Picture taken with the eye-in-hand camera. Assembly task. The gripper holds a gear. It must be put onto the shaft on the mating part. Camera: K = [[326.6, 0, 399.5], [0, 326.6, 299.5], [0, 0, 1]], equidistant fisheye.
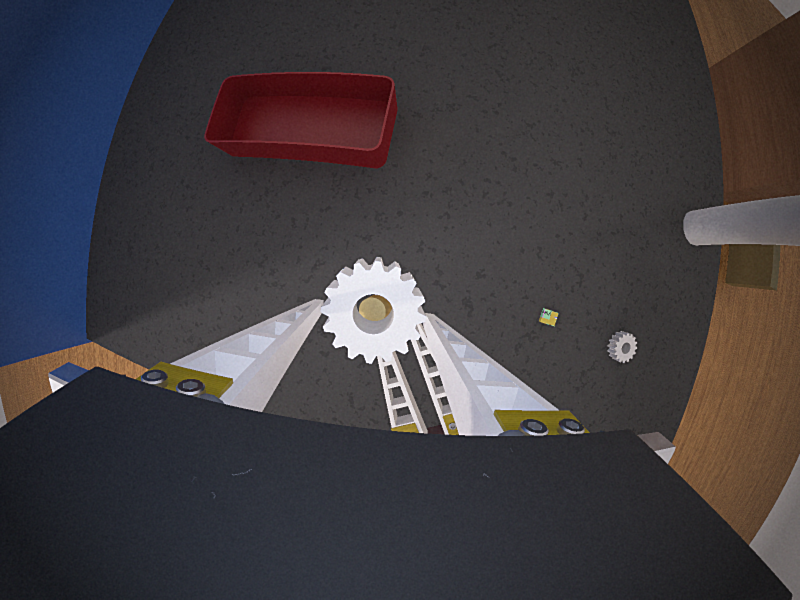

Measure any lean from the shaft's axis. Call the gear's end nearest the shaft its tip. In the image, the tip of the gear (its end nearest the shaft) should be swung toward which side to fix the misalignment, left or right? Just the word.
right

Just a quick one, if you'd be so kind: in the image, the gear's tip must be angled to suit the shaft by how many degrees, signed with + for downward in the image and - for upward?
+5°

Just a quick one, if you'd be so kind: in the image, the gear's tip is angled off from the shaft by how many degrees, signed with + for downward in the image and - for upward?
-5°

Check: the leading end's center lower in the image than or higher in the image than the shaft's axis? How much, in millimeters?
4.7 mm higher

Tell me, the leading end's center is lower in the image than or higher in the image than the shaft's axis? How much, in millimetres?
4.7 mm higher
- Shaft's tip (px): [372, 311]
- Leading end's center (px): [374, 303]
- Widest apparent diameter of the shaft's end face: 28 px
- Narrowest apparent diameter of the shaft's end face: 26 px
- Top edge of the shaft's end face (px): [371, 297]
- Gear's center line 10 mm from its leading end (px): [373, 308]
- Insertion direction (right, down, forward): [0.16, -0.13, 0.98]
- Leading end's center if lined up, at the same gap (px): [369, 313]
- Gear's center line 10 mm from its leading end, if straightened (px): [369, 306]
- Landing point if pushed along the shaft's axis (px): [377, 301]
